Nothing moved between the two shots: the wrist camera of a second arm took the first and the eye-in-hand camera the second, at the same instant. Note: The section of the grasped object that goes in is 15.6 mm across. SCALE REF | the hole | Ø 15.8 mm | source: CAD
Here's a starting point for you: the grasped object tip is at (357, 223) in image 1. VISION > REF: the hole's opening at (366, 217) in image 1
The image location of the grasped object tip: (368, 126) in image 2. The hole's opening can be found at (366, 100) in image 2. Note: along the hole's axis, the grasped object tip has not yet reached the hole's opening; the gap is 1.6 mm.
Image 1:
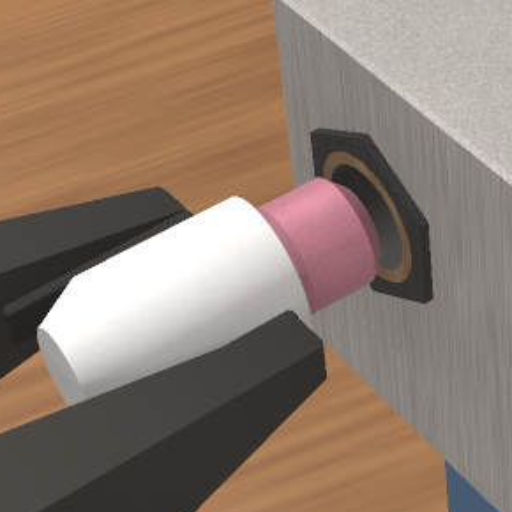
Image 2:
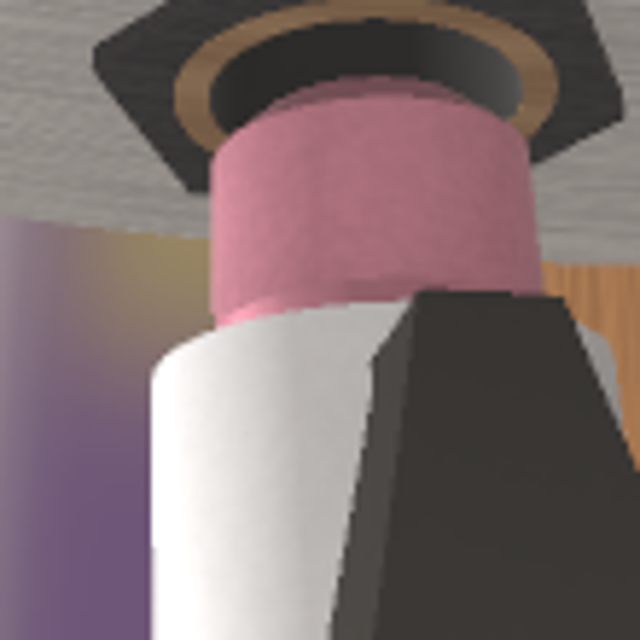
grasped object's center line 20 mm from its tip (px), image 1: (228, 291)
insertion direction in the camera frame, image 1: [0.81, -0.43, 0.39]
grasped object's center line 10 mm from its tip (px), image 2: (379, 306)
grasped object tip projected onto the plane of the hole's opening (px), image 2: (367, 99)
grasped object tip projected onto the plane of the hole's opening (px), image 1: (367, 217)
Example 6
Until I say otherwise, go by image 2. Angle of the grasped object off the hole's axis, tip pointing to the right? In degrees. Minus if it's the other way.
-1
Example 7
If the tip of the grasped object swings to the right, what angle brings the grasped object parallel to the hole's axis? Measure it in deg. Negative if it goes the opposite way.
1
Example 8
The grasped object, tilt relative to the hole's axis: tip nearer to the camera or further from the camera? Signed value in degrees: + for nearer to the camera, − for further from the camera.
3
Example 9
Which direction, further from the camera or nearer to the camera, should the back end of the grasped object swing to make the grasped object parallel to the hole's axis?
nearer
